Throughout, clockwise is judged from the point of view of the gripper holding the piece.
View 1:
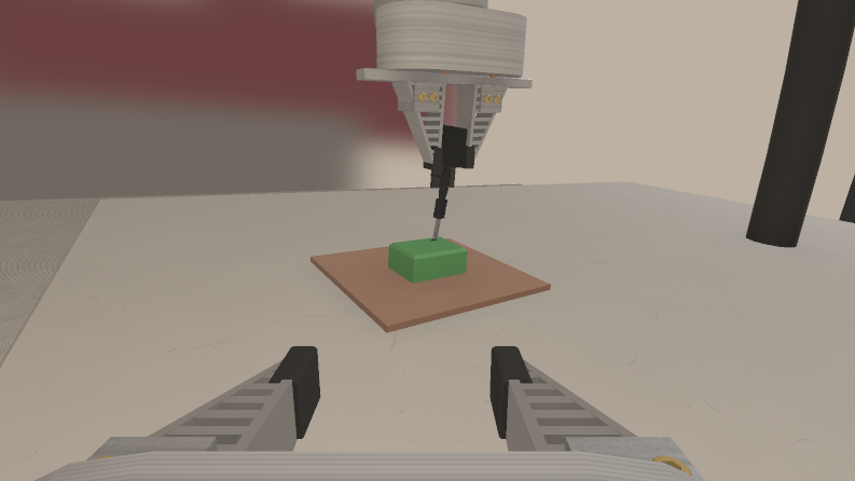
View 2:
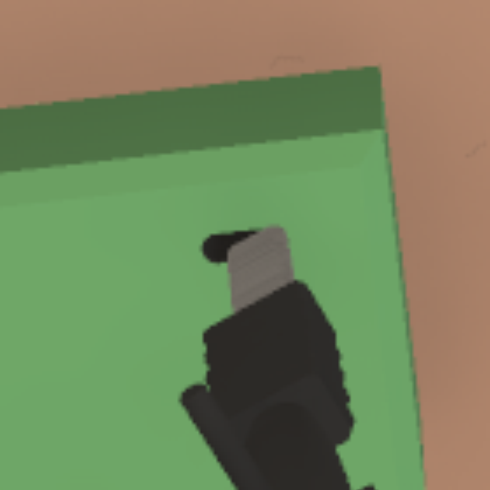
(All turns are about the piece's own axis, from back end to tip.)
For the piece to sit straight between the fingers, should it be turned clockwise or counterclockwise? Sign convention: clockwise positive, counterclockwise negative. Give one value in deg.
28
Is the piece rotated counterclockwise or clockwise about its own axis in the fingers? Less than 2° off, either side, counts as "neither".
Counterclockwise
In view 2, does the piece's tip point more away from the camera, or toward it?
Away
